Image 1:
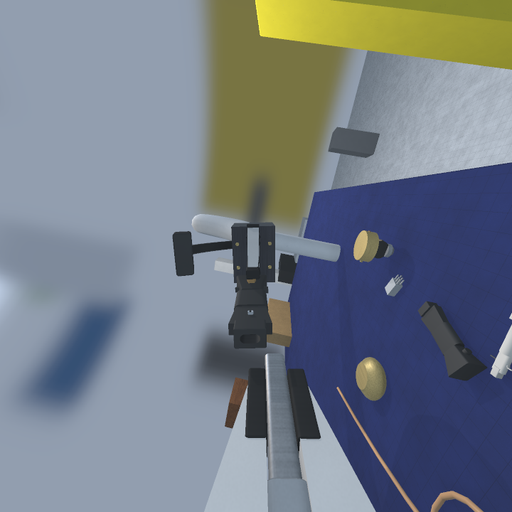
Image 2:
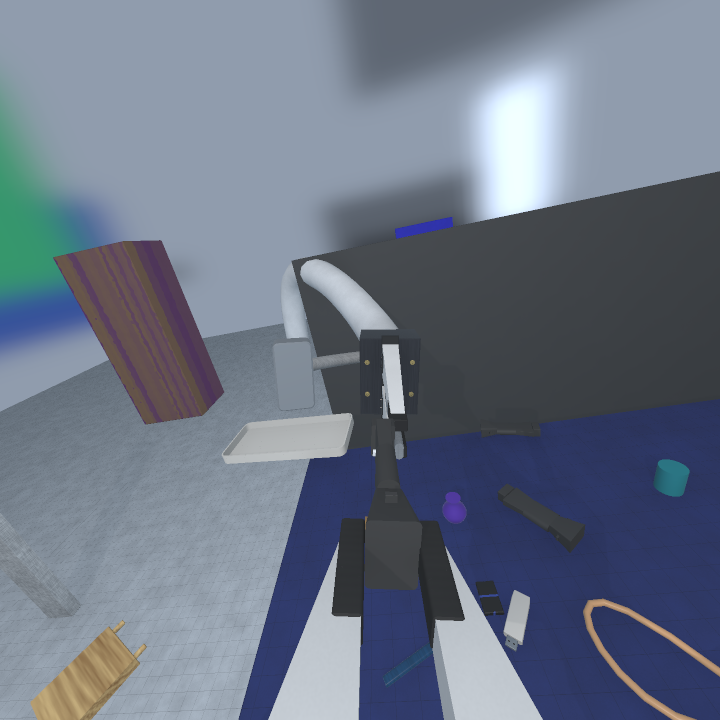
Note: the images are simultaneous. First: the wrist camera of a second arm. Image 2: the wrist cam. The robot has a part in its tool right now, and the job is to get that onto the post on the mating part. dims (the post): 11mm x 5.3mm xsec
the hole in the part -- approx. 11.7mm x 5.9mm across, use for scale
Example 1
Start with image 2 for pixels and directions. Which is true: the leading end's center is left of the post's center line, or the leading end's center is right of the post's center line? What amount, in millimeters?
left, 9 mm
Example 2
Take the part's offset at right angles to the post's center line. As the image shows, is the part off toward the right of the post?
No
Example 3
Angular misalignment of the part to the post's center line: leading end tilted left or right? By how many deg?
left, 1°
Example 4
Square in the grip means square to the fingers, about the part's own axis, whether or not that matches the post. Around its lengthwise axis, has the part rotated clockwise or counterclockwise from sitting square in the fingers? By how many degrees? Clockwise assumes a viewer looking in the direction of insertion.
0°
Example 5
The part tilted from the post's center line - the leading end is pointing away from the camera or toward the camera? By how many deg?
away, 1°
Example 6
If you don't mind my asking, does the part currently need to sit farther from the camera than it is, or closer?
farther
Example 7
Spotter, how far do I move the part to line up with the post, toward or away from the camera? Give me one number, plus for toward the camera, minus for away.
-15 mm
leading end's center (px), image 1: (250,338)
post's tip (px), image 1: (274,357)
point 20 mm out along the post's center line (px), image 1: (272,335)
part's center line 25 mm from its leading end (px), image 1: (250,315)
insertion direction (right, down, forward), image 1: [-0.02, 0.27, -0.96]
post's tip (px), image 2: (399,451)
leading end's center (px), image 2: (382,432)
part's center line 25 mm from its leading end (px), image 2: (384,457)
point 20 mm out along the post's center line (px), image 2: (402,472)
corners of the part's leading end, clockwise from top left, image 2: (371,417), (393,418), (392,447), (370,446)
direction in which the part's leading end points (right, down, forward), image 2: [0.03, -0.27, 0.96]
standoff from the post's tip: 2 mm
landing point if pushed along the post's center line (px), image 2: (382,430)
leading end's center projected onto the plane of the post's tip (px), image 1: (249,341)
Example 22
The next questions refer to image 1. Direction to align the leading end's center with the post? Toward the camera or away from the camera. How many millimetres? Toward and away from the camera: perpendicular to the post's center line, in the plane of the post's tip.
away, 11 mm
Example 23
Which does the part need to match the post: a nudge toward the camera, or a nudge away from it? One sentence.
It needs a nudge away from the camera.
